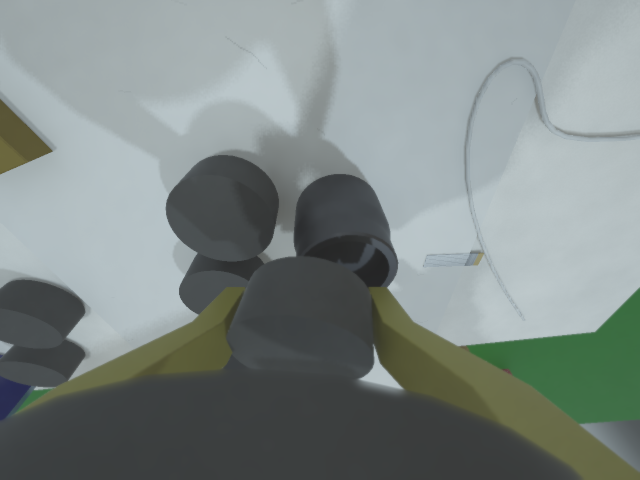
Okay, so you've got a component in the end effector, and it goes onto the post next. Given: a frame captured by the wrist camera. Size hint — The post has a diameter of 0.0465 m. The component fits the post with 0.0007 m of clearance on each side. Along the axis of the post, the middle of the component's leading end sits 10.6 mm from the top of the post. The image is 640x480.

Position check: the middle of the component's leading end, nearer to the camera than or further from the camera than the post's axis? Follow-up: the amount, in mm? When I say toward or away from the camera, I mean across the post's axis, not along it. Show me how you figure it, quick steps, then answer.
Leading end at (309, 299), post at (346, 274)
Gap along the axis ≈ 10.6 mm
Pushed straight on, it lands at (309, 280)
Its miss has a component of 4.1 px further from the camera
Scale that way ≈ 1.5 px/mm
Offset = 4.1 / 1.5 = 2.7 mm
Answer: further, 2.7 mm
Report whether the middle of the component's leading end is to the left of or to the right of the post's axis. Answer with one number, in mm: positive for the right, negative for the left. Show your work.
Leading end at (309, 299), post at (346, 274)
Gap along the axis ≈ 10.6 mm
Pushed straight on, it lands at (309, 280)
Its miss has a component of 38.0 px to the left
Scale that way ≈ 2.2 px/mm
Offset = 38.0 / 2.2 = 17.3 mm
Answer: -17.3
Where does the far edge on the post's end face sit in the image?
(346, 304)
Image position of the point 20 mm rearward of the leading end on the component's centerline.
(301, 344)
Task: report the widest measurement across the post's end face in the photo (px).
100 px
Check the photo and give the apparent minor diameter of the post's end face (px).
68 px
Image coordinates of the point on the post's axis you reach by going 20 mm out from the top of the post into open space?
(352, 311)
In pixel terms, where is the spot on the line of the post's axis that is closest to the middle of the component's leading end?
(349, 292)
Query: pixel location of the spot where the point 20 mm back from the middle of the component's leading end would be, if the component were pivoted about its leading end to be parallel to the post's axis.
(308, 344)
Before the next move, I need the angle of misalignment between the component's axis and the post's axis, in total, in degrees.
8°
